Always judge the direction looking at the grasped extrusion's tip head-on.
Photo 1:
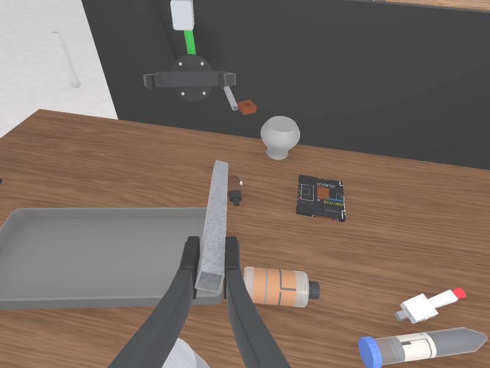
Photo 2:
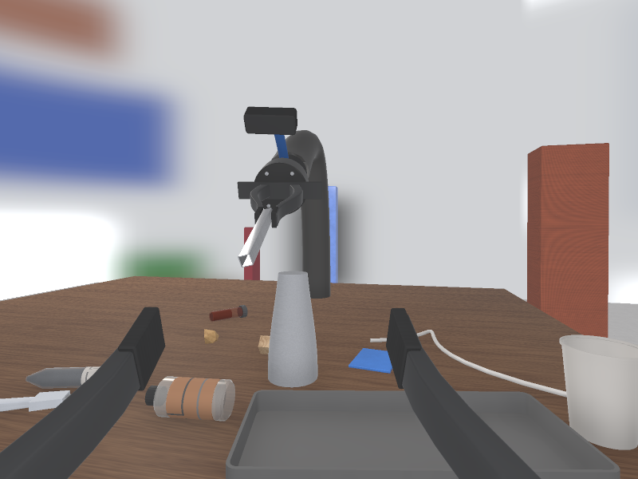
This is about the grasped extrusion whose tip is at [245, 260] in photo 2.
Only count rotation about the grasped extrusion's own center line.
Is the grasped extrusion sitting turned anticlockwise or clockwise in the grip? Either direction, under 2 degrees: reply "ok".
anticlockwise
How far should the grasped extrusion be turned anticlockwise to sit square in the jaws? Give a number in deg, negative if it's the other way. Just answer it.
-14
